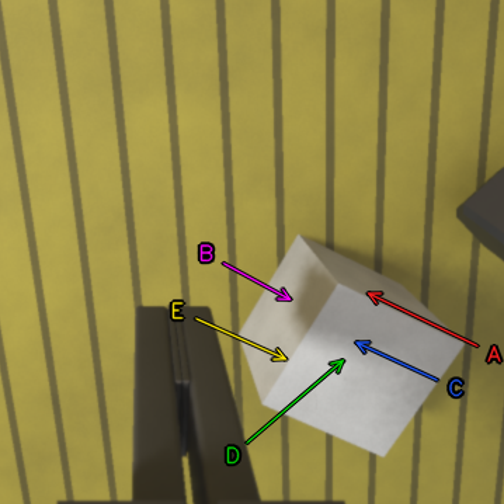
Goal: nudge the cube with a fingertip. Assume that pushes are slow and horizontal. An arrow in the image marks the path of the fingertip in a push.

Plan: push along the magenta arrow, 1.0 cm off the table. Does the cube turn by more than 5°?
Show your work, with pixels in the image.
The push goes from (223, 263) to (290, 299).
In the image, it goes mostly right.
The center of mass is at (338, 338). Projected to the push's height, it's at (325, 318).
The push's line passes through the center of mass.
Pushing right, through the center of mass, slides it with almost no turn.
Answer: No.
